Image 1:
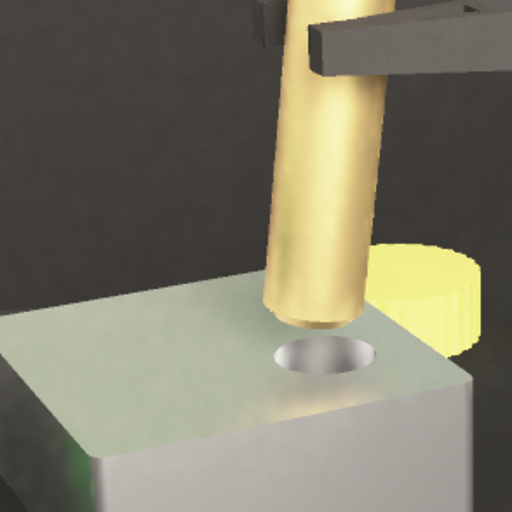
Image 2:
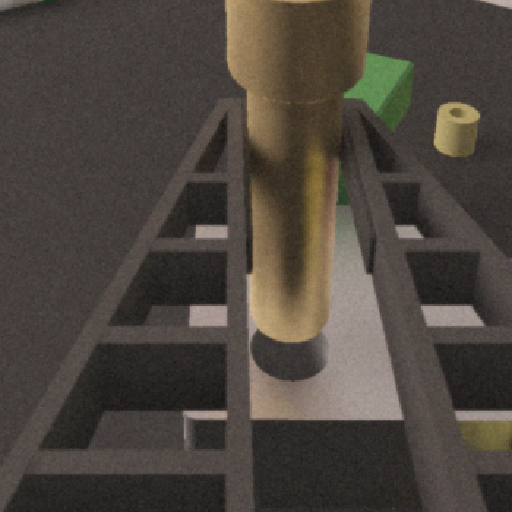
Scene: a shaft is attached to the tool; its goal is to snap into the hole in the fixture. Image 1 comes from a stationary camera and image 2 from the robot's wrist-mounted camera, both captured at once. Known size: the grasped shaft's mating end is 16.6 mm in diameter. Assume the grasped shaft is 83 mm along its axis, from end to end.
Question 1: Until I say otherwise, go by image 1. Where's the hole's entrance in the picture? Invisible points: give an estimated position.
(325, 354)
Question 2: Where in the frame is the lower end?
(312, 316)
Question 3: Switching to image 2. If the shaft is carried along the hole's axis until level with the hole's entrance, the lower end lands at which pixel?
(288, 339)
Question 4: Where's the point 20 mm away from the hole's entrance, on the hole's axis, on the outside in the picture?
(292, 274)
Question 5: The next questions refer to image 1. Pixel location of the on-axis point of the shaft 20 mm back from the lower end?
(323, 198)
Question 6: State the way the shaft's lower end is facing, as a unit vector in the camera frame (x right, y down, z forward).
[-0.10, 0.92, 0.37]
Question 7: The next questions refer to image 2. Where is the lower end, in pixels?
(289, 314)
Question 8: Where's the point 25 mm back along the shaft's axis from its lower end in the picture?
(291, 229)
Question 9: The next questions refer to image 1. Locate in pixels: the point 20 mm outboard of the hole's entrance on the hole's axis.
(321, 240)
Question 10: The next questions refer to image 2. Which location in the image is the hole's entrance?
(289, 347)
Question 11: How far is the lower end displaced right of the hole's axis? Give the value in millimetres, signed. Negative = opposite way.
-0.3
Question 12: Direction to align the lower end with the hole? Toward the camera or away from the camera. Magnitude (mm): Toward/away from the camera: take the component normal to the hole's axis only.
2.1 mm toward
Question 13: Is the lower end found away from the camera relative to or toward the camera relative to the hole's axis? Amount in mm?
2.1 mm away
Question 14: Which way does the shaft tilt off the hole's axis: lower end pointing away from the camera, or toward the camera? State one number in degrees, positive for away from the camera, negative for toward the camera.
7
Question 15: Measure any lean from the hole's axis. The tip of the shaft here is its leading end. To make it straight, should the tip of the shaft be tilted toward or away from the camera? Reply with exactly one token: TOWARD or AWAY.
TOWARD
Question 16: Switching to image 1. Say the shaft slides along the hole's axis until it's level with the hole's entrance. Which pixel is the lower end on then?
(313, 357)
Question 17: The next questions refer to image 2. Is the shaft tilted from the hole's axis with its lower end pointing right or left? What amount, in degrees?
1 degree right
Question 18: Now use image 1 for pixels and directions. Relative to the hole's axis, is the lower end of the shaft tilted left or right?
left
